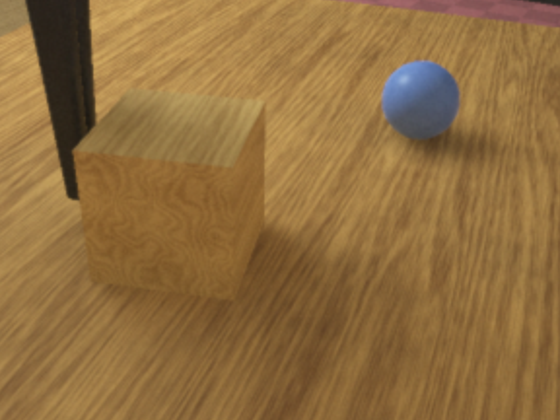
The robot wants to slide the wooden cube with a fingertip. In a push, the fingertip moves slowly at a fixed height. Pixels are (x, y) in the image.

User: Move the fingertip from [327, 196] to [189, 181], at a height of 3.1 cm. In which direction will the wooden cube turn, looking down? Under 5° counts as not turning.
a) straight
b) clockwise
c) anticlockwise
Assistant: a
